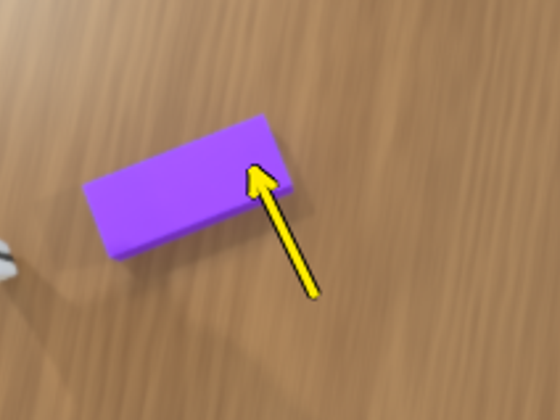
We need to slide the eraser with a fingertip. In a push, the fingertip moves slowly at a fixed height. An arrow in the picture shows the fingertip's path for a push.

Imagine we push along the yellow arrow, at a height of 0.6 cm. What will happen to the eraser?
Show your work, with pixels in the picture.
The push goes from (313, 294) to (254, 170).
In the picture, it goes mostly up.
The center of mass is at (190, 188).
The push's line passes right of the center of mass.
Pushing up, right of the center of mass, turns it counterclockwise.
Answer: It slides, and turns counterclockwise by about 20° (seen from above).
